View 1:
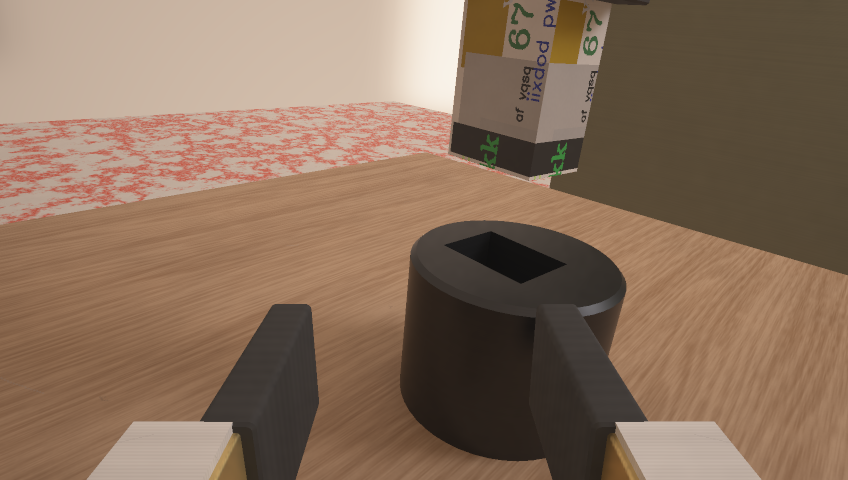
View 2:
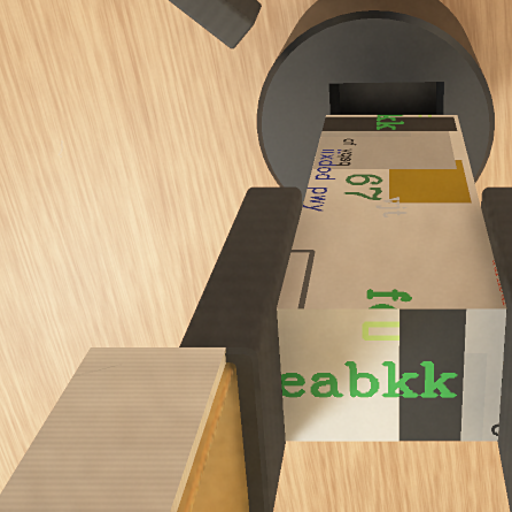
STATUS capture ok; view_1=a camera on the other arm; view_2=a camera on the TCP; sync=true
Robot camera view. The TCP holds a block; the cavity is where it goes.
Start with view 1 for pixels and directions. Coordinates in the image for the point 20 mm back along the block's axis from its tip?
[523, 84]
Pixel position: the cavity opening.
[504, 254]
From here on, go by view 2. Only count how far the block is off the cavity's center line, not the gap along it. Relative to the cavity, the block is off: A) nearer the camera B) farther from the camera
A
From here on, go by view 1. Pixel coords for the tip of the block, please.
[511, 162]
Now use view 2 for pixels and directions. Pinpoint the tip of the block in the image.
[391, 159]
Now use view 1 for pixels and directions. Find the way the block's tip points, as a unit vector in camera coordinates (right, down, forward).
[-0.09, 0.92, 0.39]
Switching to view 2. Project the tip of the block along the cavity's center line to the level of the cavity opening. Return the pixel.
[391, 115]
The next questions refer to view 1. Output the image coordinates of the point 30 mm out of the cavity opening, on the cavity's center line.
[521, 152]
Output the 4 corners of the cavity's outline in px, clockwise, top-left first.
[443, 245], [490, 231], [567, 264], [521, 283]
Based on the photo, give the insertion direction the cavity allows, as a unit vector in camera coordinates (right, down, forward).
[-0.09, 0.92, 0.39]
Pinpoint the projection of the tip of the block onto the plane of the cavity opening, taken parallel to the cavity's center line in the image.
[496, 254]
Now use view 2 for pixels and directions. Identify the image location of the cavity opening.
[387, 122]
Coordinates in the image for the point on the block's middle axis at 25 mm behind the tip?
[391, 217]
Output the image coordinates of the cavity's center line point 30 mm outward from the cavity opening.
[386, 174]
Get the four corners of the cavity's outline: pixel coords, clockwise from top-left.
[328, 83], [444, 81], [443, 160], [332, 162]
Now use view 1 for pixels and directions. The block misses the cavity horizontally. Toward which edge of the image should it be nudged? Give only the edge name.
right
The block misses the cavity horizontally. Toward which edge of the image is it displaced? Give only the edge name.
left
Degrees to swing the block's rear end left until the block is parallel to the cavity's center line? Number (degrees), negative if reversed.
0
